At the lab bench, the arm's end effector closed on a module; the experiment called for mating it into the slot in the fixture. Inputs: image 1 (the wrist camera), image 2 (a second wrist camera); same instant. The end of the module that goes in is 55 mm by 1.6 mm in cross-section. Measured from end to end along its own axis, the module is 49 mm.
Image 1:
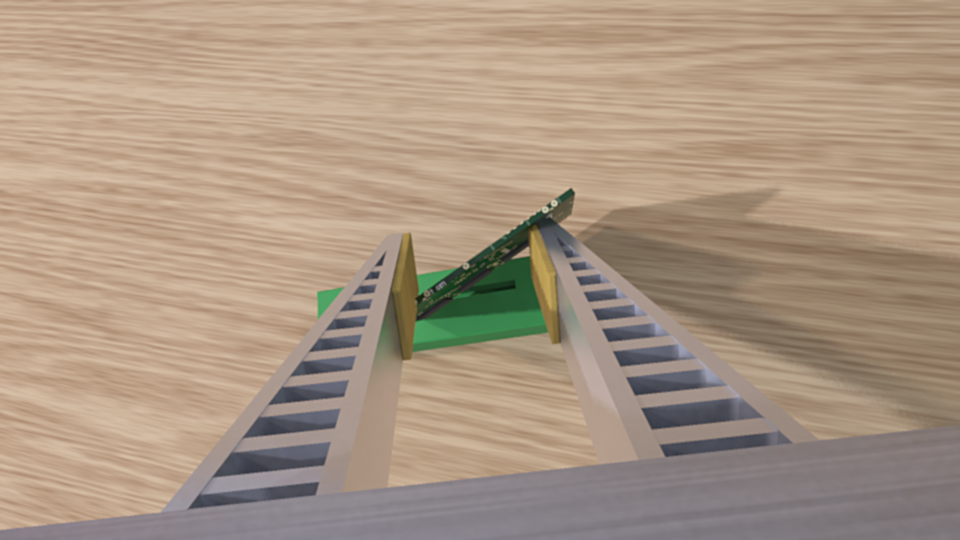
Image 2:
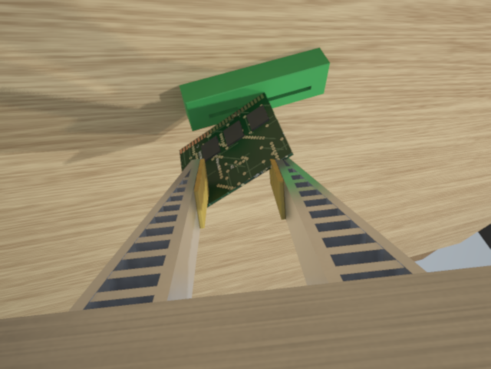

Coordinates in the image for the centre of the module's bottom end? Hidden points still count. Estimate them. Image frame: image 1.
[494, 266]
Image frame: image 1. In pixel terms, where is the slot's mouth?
[426, 298]
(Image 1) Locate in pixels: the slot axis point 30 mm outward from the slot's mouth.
[389, 273]
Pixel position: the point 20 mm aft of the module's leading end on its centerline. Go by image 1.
[487, 264]
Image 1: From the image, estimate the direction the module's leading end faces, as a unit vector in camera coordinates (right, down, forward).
[0.11, 0.02, 0.99]
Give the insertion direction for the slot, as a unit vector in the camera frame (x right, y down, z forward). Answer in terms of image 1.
[0.25, 0.26, 0.93]
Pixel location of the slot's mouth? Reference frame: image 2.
[261, 101]
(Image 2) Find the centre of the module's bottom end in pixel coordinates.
[221, 122]
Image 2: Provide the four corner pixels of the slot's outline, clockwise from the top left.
[208, 114], [311, 85], [311, 89], [209, 118]
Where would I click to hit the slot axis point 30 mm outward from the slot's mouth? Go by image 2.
[282, 145]
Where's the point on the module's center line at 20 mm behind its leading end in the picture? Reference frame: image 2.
[227, 146]
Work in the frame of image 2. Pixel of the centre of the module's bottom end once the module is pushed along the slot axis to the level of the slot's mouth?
[220, 121]
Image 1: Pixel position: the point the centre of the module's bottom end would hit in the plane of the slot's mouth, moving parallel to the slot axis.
[495, 266]
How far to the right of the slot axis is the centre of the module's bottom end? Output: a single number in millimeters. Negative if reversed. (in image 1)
21.9
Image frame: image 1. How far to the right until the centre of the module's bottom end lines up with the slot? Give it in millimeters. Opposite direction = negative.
-21.9
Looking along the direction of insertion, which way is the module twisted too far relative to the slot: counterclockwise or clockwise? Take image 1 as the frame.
counterclockwise
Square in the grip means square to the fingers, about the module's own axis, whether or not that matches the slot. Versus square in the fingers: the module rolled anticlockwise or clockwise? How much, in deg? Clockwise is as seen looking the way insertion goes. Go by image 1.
29° anticlockwise
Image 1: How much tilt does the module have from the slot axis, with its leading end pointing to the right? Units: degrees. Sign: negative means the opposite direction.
-8
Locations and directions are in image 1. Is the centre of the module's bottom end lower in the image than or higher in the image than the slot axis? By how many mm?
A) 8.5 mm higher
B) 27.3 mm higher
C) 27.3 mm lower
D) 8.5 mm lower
A
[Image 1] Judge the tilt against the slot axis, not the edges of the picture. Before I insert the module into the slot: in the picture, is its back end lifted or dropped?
Dropped
